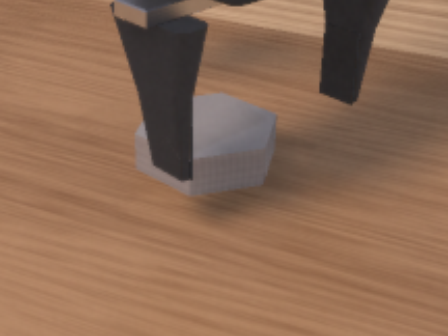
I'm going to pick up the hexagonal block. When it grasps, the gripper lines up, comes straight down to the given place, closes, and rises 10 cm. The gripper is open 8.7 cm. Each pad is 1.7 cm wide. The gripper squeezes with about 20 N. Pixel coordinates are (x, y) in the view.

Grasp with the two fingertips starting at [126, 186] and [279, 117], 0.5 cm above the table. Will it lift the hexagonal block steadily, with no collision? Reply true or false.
true
